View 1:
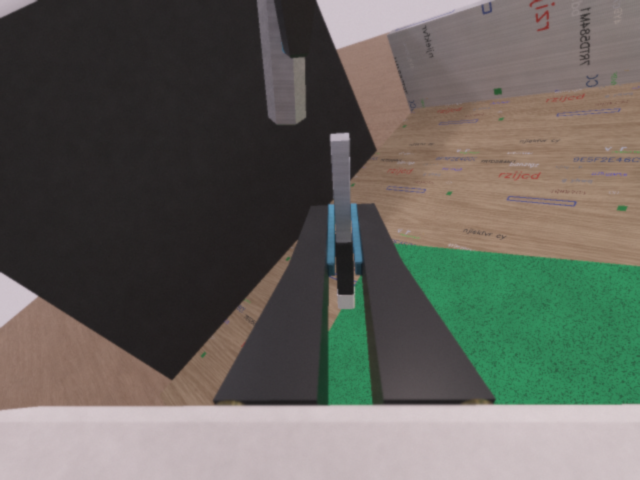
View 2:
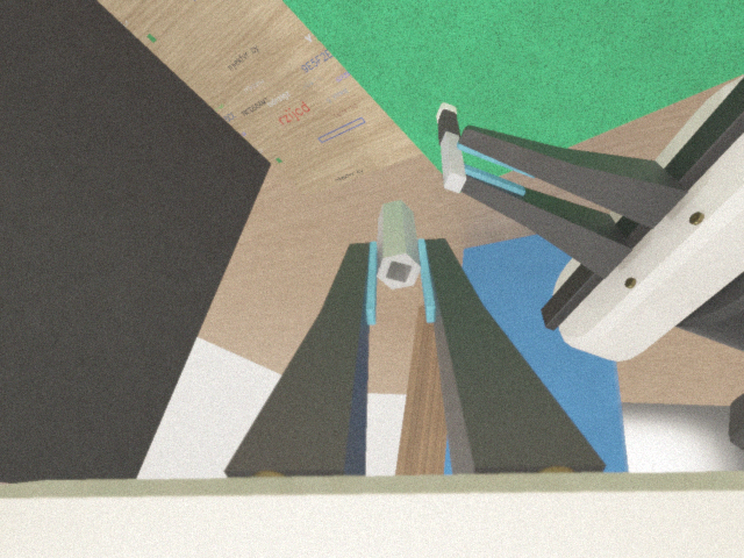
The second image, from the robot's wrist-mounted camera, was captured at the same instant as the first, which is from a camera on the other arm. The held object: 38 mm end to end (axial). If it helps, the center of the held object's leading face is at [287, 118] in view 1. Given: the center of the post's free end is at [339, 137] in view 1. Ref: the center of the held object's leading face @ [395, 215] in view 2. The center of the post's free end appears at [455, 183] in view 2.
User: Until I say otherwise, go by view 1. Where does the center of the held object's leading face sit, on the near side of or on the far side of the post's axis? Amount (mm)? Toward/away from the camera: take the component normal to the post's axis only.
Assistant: 17.6 mm to the far side
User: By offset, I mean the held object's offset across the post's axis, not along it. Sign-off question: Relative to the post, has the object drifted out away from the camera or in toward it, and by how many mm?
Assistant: Out away from the camera, 17.6 mm
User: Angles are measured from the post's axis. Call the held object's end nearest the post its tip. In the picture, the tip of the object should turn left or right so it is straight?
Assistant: right
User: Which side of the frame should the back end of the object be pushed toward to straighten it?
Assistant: Left
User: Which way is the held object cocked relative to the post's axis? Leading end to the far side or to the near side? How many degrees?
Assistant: 4.0° to the far side
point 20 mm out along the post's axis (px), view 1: [337, 73]
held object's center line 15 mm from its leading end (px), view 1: [284, 75]
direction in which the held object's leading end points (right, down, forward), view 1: [-0.01, 0.73, 0.68]
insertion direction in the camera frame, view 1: [0.08, 0.78, 0.63]
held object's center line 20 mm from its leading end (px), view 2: [397, 241]
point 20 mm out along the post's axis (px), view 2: [458, 210]
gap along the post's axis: 2.2 mm
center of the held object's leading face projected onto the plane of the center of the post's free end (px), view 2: [395, 212]
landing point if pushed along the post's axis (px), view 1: [287, 123]
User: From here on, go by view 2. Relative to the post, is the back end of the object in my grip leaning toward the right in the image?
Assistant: Yes
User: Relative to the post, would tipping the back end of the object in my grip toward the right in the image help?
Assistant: No
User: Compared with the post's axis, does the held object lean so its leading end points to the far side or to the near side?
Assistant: far side
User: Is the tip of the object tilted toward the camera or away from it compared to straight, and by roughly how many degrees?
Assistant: Away from the camera, 3.3°
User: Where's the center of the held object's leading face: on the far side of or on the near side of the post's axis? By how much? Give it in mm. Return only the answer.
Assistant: 12.1 mm to the far side
